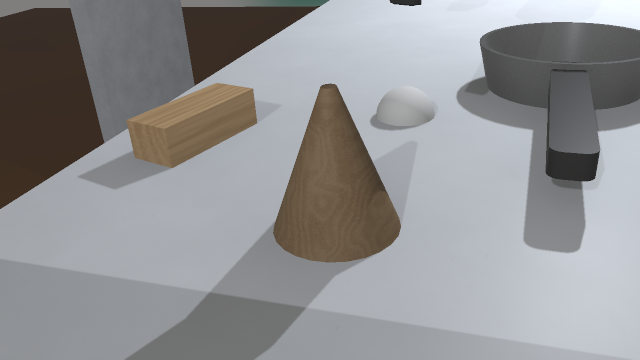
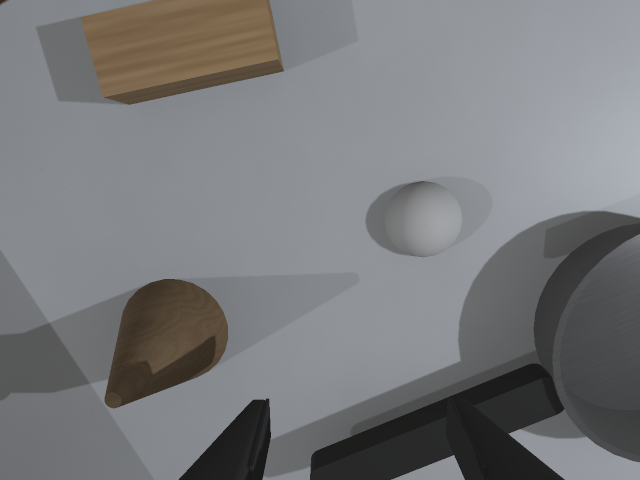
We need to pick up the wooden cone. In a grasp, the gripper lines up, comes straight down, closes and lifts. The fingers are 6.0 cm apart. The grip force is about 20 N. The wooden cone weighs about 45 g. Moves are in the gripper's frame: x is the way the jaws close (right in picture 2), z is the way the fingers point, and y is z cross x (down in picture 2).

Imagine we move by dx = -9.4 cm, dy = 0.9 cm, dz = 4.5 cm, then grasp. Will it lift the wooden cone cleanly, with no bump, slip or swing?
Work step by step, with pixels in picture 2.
Open fingertips: (78, 376) and (209, 375)
Their height above the table: 4.6 cm
Way in: clear.
The fingers overlap it by 2.3 cm from their tips.
Width at the pads: 2.4 cm
Once gripped, the pads press on it about 20° from head-on.
Weight: about 45 g
Center of mass: (161, 346), 0.2 cm horizontally from the middle of where it's gripped
The pads can hold that.
Answer: Yes

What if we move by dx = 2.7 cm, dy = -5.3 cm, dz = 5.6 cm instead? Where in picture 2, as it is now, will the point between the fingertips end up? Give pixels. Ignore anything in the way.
(410, 234)

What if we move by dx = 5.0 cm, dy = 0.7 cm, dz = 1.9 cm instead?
(483, 401)
